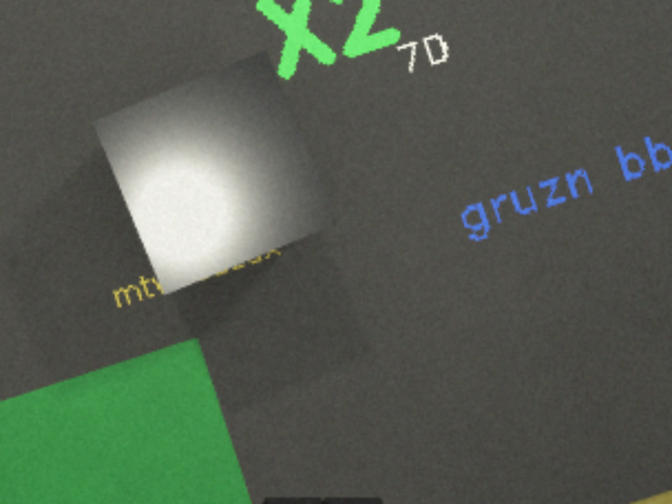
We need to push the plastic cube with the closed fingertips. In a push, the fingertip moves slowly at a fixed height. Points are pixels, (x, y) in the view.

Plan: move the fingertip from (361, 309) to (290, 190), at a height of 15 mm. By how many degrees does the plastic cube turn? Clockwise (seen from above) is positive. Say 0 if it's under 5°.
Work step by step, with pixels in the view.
In the view, it goes mostly up.
The center of mass is at (211, 177).
The push's line passes right of the center of mass.
Pushing up, right of the center of mass, turns it counterclockwise.
Answer: -27
